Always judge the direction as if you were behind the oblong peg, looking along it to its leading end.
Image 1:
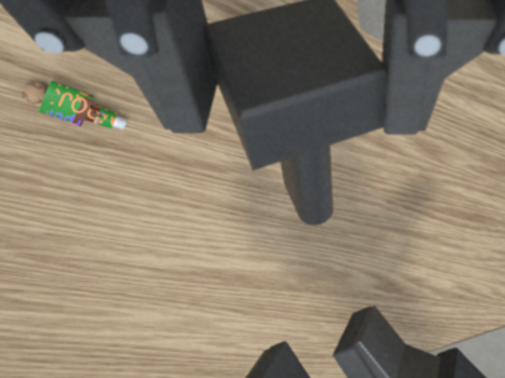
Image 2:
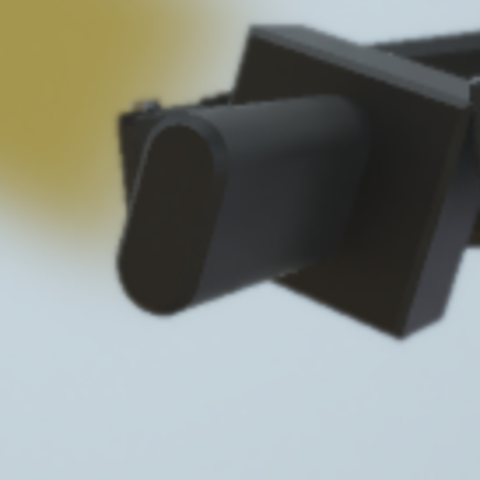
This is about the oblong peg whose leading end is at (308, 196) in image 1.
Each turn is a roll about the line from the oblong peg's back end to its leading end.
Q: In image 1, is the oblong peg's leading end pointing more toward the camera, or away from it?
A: away
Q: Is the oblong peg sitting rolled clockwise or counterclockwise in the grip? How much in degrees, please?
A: counterclockwise, 24.3°
